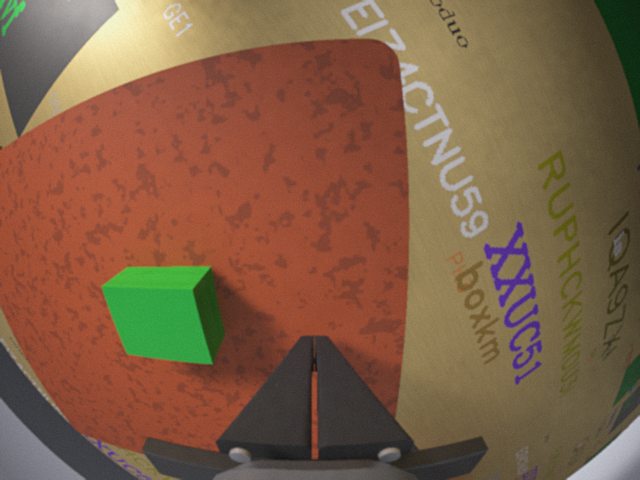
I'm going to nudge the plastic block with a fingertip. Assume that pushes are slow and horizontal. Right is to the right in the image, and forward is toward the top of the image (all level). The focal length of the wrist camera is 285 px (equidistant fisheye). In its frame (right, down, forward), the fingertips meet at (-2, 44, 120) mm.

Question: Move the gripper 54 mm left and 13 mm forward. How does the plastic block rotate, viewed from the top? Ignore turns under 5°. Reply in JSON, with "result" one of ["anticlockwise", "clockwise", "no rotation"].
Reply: {"result": "no rotation"}
